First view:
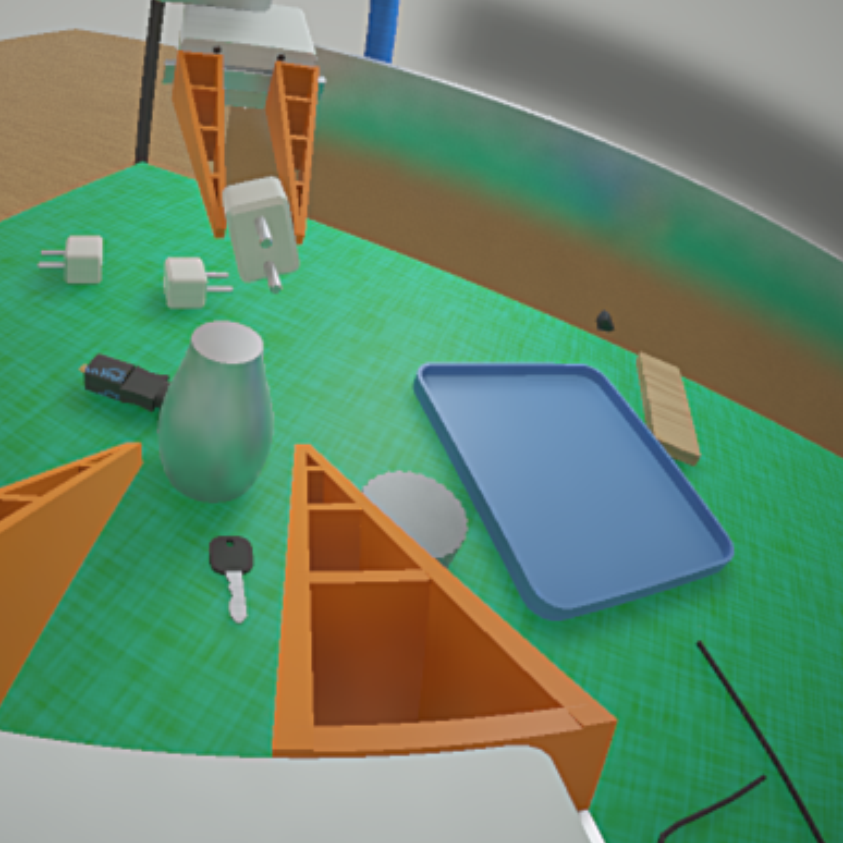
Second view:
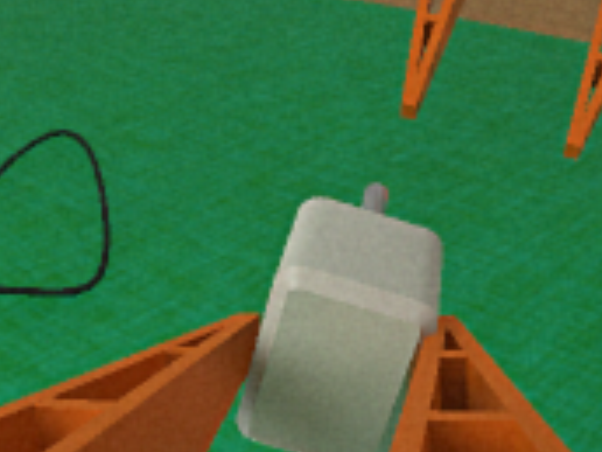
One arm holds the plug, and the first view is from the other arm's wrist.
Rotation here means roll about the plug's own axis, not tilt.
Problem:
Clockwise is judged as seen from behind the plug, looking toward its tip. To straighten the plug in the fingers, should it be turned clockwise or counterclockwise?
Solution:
Counterclockwise
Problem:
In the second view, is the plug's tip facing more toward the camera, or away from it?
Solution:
Away
